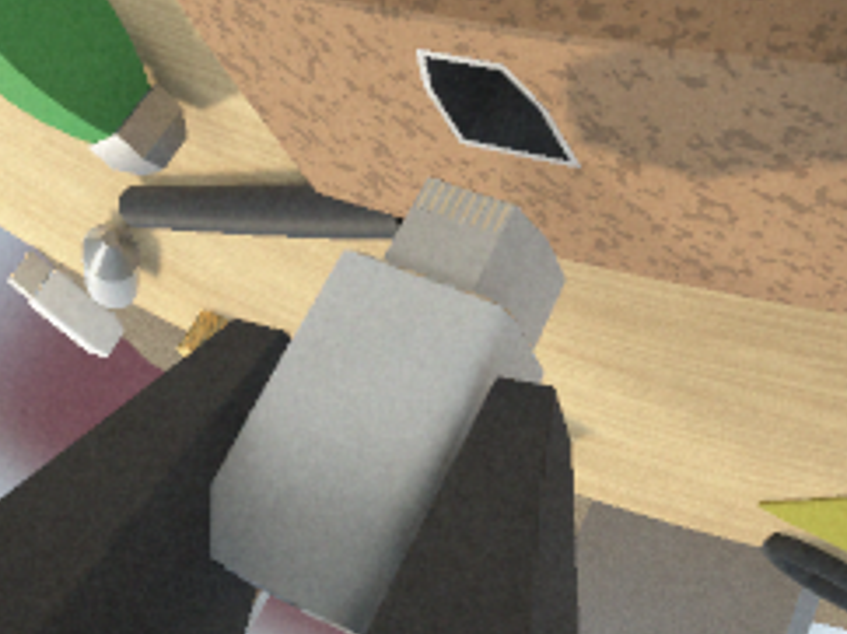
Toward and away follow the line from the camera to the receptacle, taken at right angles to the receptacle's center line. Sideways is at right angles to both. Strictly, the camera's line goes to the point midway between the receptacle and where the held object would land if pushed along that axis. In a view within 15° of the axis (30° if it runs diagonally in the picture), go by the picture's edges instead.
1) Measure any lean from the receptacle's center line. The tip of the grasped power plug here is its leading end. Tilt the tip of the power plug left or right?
Right
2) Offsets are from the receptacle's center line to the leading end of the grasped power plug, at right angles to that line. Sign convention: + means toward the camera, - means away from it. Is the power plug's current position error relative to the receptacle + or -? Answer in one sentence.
The error is -.
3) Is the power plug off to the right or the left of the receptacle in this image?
The right
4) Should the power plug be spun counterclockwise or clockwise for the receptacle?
Counterclockwise
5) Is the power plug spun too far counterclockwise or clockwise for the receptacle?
Clockwise
